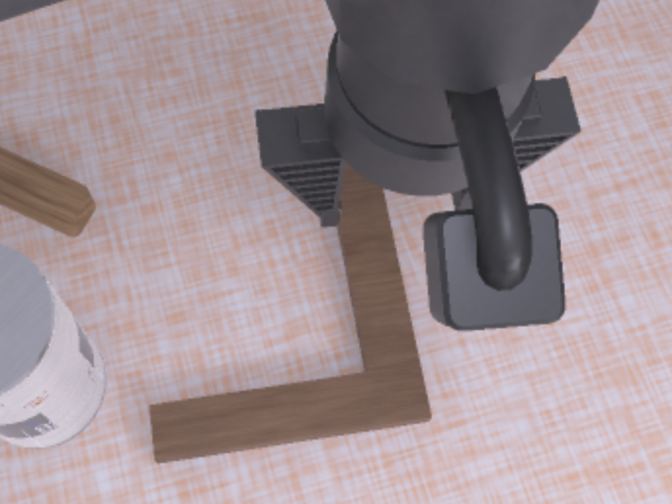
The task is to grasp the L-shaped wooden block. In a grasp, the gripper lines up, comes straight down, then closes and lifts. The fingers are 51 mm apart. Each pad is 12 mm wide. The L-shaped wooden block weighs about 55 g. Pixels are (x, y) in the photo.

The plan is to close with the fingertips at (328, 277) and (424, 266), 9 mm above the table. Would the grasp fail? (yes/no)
no
